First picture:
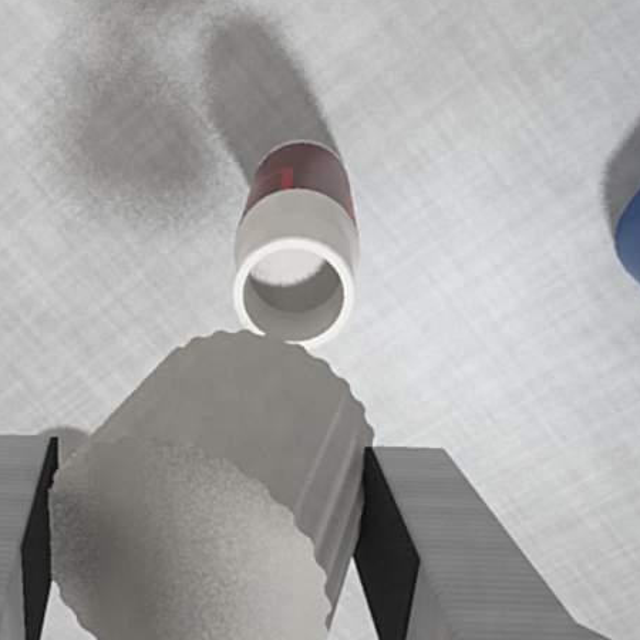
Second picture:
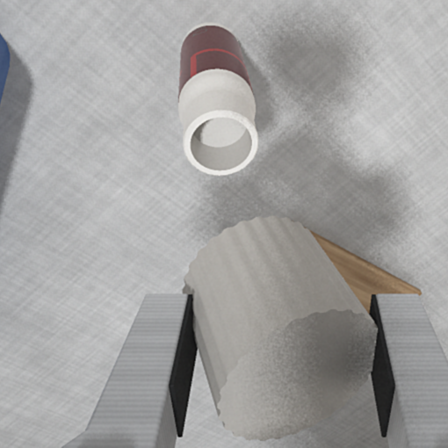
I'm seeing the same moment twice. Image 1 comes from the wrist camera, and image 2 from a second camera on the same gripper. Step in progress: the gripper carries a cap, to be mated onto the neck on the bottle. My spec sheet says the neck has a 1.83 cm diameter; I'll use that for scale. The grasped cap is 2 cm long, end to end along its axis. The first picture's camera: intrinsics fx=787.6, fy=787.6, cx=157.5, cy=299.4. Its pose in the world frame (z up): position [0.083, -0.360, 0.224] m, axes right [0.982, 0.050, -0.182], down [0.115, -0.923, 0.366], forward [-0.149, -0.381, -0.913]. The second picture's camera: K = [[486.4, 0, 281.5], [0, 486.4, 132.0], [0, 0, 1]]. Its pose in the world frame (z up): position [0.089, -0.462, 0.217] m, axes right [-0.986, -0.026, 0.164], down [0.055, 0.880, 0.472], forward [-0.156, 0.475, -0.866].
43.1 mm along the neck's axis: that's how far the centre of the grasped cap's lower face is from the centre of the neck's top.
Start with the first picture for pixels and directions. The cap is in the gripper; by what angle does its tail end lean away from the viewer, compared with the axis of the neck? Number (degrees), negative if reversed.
0.6
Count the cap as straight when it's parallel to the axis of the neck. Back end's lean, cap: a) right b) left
b
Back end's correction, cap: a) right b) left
a
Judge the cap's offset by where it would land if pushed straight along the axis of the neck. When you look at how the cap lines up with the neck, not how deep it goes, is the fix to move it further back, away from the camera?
Yes
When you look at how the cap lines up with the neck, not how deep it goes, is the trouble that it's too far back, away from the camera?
No
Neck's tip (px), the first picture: [292, 296]
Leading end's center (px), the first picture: [252, 441]
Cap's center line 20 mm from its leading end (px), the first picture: [176, 570]
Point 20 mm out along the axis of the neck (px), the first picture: [288, 354]
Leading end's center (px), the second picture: [253, 275]
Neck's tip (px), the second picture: [221, 144]
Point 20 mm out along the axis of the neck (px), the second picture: [226, 192]
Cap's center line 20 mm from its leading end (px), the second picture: [302, 375]
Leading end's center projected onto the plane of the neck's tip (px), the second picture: [233, 147]
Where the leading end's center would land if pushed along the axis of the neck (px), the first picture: [273, 287]
